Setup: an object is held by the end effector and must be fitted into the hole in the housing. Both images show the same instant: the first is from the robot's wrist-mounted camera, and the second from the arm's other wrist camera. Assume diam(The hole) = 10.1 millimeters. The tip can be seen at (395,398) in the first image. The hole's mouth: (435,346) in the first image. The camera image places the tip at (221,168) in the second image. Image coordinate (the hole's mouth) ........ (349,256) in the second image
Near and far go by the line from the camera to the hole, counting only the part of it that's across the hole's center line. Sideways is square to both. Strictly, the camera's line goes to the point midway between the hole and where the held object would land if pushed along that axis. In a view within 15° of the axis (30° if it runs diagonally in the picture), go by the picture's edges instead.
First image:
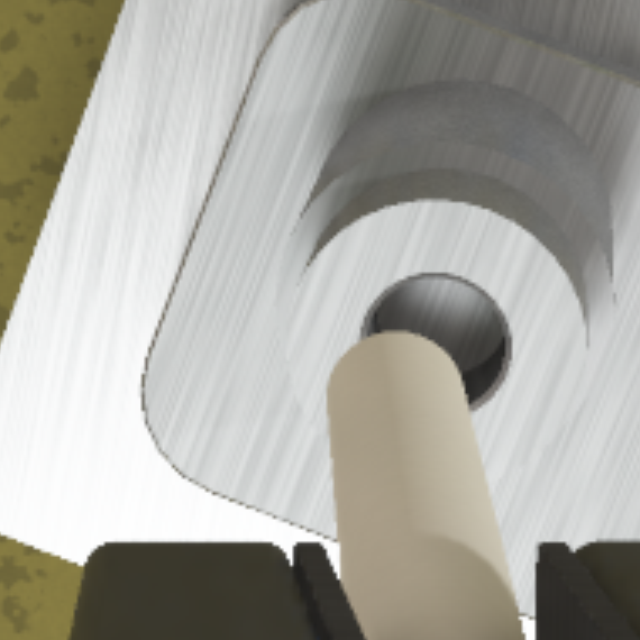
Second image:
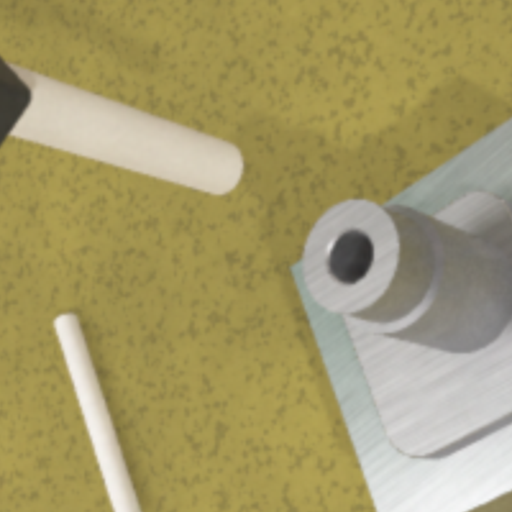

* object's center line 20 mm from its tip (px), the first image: (410,489)
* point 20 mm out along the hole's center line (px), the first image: (421,414)
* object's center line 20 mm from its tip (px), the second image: (136,140)
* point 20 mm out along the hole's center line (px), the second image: (285,234)
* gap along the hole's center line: 4.3 cm
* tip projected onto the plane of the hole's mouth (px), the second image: (370,226)
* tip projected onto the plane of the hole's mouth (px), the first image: (429,255)
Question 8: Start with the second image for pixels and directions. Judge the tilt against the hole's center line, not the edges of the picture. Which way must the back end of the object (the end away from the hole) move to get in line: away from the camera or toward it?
Away from the camera
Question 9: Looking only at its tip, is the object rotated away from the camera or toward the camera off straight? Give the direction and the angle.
Away from the camera, 5.1°
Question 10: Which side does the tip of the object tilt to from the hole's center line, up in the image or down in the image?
up
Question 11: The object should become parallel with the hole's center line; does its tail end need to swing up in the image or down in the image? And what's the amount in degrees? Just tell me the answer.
2.3° up
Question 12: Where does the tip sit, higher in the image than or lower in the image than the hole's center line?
higher
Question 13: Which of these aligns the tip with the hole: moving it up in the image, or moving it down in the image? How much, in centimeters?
0.6 cm down
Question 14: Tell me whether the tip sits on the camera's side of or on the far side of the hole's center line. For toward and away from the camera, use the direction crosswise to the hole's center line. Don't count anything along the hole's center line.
camera's side
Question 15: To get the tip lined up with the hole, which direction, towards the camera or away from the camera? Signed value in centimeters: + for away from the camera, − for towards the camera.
0.2
